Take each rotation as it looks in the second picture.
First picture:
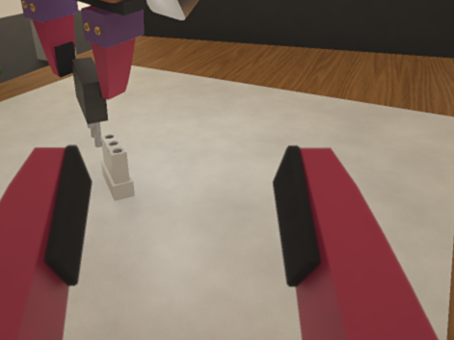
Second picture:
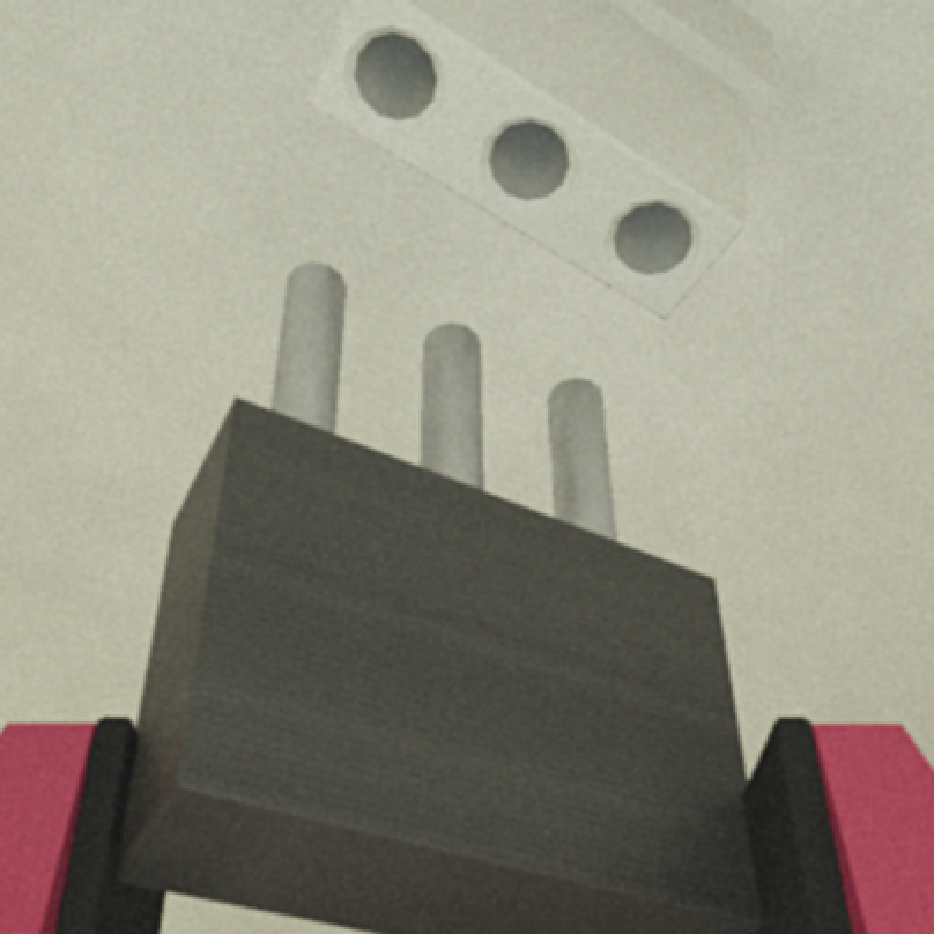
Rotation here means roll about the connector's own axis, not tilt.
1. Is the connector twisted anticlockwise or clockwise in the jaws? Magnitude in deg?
clockwise, 28 degrees
